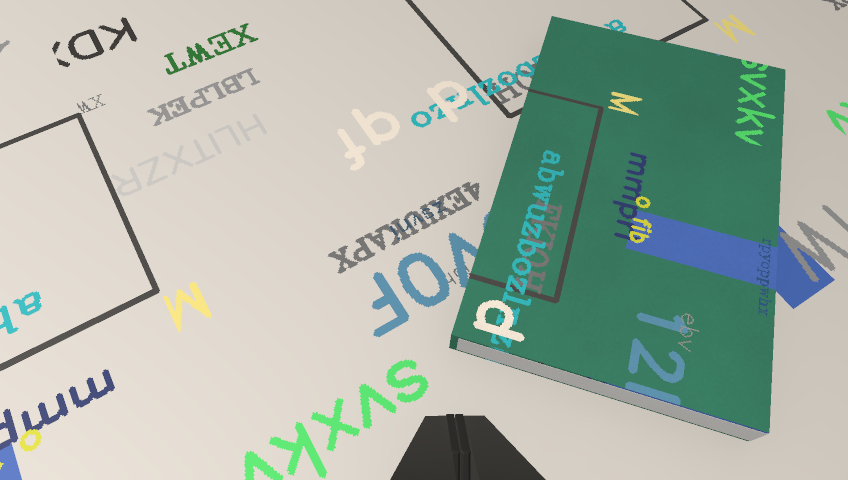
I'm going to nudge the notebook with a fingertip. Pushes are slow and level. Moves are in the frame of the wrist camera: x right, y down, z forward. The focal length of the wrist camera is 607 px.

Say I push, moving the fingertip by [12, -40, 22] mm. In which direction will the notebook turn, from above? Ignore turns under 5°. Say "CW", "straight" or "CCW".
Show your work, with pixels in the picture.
The push goes from [454, 428] to [492, 266].
In the picture, it goes mostly up.
The center of mass is at [634, 194].
The push's line passes left of the center of mass.
Pushing up, left of the center of mass, turns it clockwise.
Answer: CW

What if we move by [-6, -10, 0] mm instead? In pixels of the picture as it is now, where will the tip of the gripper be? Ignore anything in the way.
[431, 389]

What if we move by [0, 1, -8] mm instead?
[458, 442]

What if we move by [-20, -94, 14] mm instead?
[377, 73]
